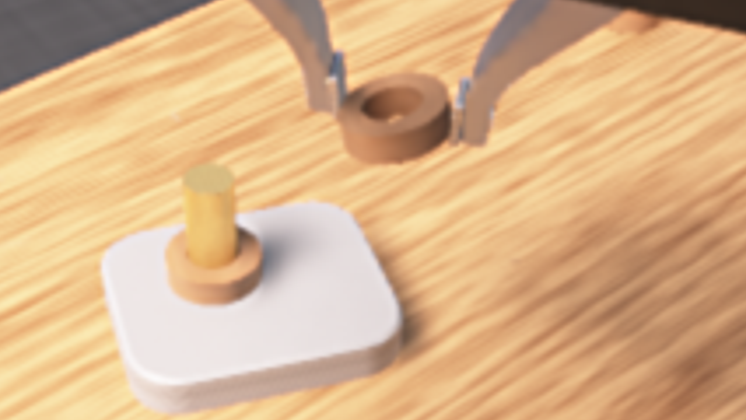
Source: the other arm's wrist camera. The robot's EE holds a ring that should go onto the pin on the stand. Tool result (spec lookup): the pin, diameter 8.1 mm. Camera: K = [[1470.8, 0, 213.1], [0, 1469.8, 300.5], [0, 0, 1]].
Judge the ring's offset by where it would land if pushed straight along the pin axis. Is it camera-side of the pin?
Yes.

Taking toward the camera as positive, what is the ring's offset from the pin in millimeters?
12 mm

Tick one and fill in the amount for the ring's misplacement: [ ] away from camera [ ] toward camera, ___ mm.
Toward camera, 12 mm

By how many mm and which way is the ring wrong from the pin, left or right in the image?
28 mm right

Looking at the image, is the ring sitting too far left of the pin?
No

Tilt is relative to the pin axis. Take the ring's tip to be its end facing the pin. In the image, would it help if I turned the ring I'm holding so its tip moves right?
No

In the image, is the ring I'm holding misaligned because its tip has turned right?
Yes
